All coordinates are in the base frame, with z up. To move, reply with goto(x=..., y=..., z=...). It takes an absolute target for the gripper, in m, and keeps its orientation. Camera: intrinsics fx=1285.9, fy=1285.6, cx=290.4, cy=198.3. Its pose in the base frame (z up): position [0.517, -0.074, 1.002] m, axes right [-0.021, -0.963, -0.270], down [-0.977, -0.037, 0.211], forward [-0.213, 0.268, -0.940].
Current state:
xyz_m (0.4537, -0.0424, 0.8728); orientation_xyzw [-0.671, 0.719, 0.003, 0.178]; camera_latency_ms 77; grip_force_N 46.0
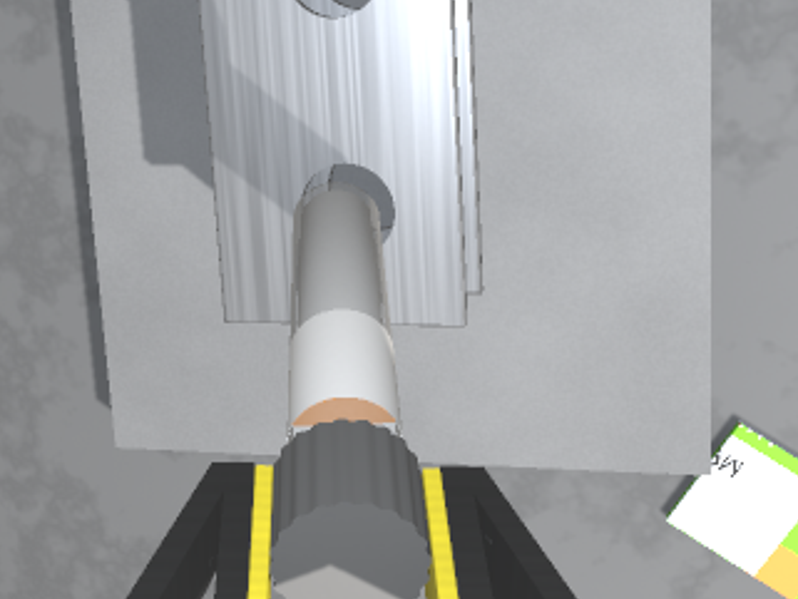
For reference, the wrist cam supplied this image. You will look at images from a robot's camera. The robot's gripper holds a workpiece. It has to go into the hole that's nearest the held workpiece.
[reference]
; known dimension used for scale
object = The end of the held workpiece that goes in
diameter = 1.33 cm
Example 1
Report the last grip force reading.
46.0 N
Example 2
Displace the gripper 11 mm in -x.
goto(x=0.4427, y=-0.0424, z=0.8728)
